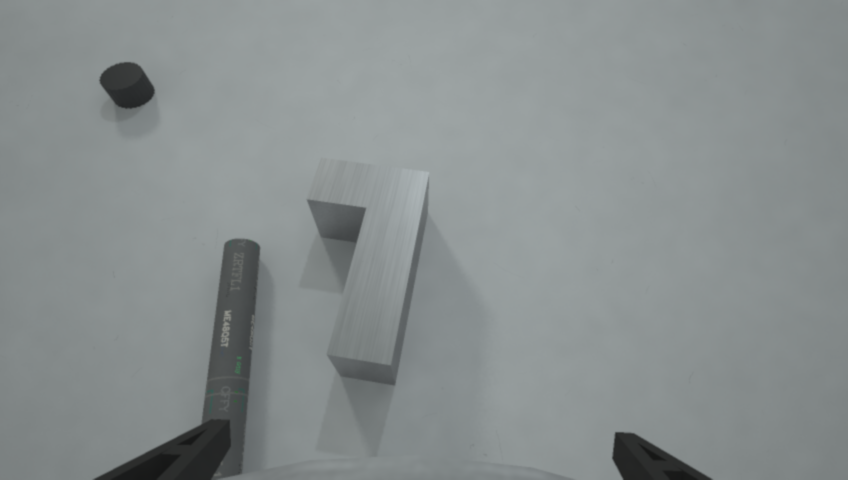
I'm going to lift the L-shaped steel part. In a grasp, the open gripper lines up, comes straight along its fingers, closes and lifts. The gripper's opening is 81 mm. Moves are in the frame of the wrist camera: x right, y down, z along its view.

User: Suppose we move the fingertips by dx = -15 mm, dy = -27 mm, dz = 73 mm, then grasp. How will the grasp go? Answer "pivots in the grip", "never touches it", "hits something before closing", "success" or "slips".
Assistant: never touches it
